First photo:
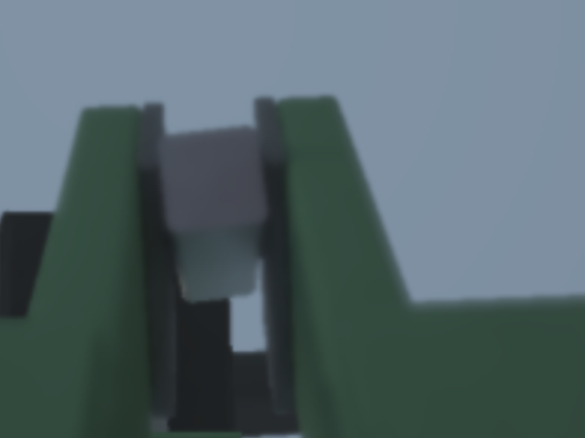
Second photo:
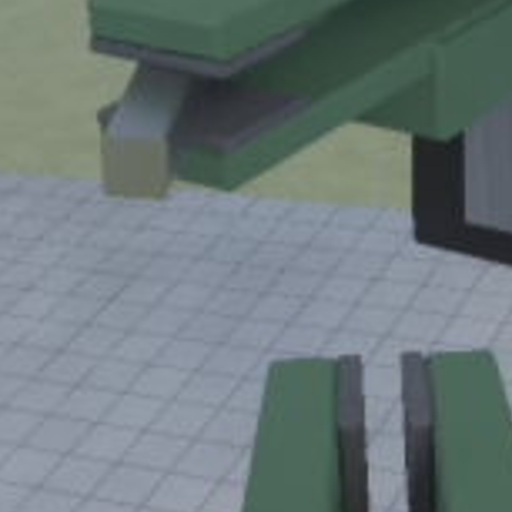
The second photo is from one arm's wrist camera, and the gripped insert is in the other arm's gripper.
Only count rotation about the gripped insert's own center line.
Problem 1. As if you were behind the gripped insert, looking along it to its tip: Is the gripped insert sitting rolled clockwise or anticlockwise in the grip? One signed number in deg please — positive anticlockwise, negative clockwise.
4
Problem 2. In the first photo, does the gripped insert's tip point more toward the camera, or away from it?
Away
